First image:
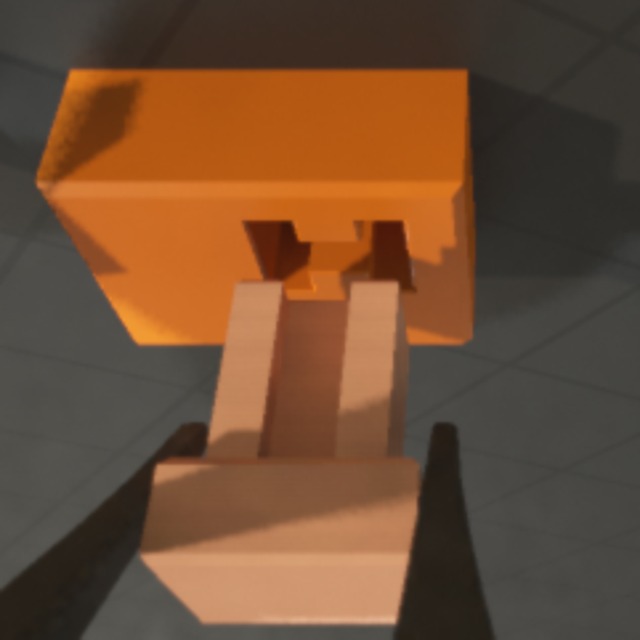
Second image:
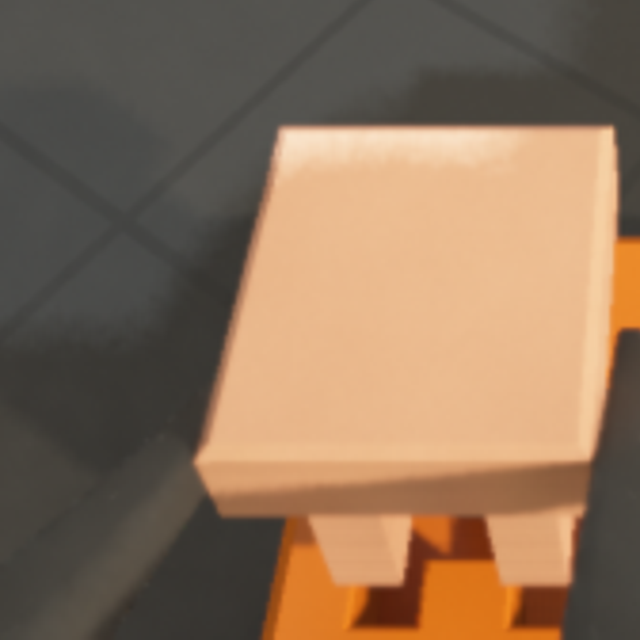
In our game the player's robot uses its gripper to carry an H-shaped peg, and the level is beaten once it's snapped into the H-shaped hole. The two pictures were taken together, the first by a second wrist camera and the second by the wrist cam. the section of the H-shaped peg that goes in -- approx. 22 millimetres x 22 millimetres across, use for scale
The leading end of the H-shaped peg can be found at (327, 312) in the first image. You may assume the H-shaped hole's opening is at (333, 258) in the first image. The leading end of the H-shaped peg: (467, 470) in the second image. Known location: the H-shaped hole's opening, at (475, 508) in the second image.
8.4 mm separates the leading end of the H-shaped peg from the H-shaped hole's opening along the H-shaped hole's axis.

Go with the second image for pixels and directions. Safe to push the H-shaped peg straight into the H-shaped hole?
Yes. It's lined up and straight, so slide it straight in.
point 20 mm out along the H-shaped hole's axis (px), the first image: (318, 392)
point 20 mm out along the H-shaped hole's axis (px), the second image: (454, 415)
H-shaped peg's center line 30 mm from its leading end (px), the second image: (430, 314)
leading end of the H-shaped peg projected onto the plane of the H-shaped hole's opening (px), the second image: (476, 507)
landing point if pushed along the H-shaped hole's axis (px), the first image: (333, 259)
